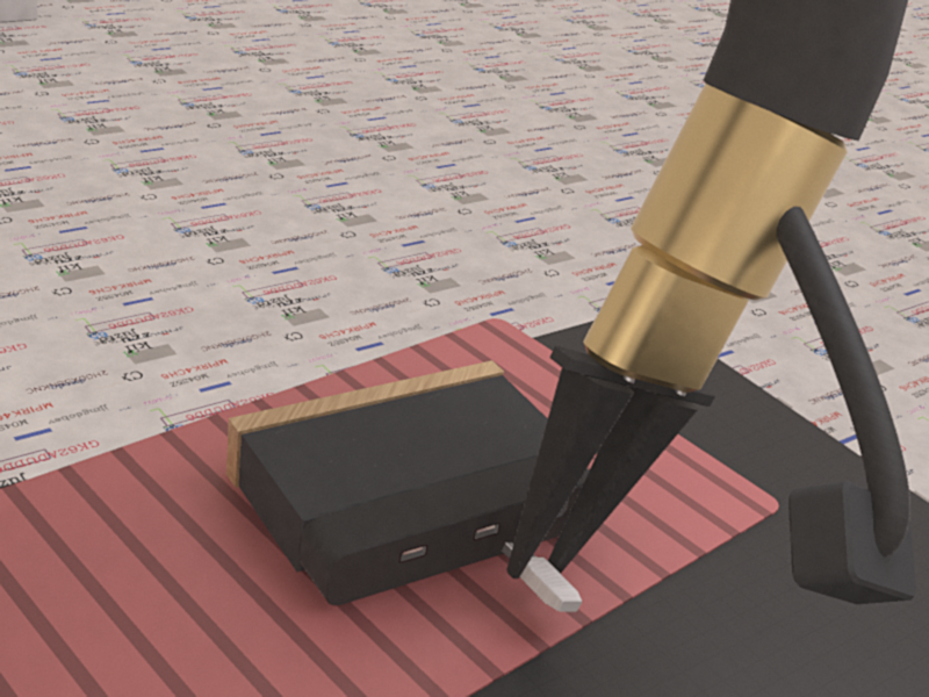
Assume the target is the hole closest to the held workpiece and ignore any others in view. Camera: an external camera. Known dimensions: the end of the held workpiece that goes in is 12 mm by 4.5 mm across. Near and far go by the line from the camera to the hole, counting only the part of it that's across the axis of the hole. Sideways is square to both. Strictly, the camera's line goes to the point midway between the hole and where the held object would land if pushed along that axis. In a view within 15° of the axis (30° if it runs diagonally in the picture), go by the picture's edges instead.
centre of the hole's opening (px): [486, 531]
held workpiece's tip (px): [512, 547]
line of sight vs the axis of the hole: 53 deg
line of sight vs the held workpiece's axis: 56 deg
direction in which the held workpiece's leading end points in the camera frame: [-0.56, -0.49, 0.67]
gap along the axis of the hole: 1.38 cm
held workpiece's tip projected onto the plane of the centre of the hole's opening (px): [495, 528]
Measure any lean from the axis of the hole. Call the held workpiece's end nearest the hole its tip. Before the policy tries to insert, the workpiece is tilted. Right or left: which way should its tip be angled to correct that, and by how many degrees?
Right, 2 degrees
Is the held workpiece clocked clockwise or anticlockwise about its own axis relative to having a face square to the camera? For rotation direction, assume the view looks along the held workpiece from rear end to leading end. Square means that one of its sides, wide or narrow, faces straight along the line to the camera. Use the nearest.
anticlockwise
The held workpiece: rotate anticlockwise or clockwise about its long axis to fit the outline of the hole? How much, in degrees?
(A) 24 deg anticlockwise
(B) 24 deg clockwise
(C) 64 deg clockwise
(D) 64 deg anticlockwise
A
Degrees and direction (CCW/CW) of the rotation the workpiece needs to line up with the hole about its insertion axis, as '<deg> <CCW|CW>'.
24 CCW
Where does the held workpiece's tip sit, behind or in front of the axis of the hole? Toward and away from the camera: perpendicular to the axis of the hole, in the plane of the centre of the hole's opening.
behind
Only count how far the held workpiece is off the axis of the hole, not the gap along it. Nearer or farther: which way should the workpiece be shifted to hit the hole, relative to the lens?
Nearer
